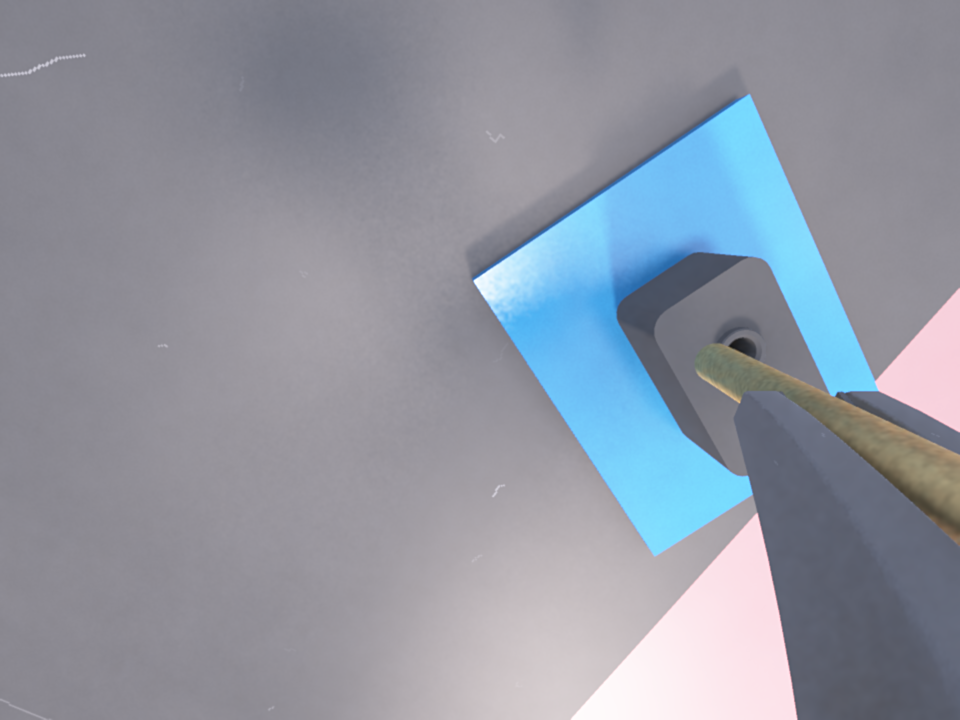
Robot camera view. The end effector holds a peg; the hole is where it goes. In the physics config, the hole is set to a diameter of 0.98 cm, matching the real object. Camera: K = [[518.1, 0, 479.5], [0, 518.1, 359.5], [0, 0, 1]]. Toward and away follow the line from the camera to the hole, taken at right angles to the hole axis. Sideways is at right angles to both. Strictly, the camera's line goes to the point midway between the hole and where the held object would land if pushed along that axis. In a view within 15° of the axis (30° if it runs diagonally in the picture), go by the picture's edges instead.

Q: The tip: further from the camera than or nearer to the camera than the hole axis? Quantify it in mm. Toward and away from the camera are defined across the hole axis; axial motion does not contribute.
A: 22.0 mm nearer
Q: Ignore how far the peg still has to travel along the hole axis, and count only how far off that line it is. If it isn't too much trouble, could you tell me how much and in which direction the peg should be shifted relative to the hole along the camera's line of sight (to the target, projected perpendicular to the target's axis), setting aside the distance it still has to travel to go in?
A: 22.0 mm away from the camera
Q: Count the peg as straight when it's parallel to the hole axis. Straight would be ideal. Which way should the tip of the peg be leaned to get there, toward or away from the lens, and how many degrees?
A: Toward the lens, 6°
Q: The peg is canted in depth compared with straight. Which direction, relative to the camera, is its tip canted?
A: Away from the camera
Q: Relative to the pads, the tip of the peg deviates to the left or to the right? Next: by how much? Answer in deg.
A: 0 degrees
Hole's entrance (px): (742, 354)
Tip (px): (713, 362)
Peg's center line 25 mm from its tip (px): (769, 393)
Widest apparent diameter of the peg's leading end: 40 px
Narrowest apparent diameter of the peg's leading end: 36 px
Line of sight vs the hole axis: 36 degrees
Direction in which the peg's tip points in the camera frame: [0.00, -0.24, 0.97]
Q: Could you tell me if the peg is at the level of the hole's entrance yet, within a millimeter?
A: No
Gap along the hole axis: 22.0 mm
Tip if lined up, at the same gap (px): (795, 374)
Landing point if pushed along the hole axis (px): (672, 342)
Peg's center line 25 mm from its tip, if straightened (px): (782, 393)
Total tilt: 6 degrees
